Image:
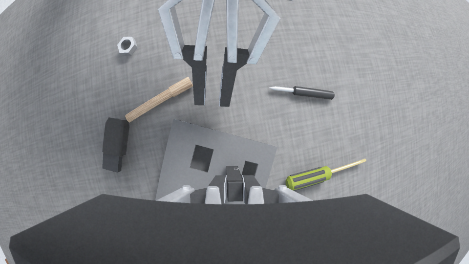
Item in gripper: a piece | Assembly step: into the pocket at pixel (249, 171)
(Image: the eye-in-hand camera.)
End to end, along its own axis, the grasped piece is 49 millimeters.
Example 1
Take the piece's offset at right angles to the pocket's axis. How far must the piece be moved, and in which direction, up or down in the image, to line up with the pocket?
1.9 mm up
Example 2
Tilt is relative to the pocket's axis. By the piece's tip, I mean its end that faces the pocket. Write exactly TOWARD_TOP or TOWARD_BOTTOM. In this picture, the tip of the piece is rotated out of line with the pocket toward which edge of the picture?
TOWARD_TOP
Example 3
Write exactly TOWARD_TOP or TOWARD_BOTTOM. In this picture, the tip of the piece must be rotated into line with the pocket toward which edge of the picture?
TOWARD_BOTTOM
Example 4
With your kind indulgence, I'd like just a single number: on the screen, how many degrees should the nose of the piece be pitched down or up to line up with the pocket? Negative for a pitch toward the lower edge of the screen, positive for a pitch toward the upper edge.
-2°
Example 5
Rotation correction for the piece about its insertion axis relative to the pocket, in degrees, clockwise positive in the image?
+15
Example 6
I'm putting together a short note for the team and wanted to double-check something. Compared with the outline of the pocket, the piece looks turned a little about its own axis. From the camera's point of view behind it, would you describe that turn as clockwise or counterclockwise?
Counterclockwise
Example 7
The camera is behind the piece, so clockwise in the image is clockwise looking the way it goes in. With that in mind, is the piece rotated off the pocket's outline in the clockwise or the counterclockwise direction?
It's rotated off in the counterclockwise direction.
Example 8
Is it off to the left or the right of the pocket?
left
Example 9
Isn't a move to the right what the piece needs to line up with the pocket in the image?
Yes
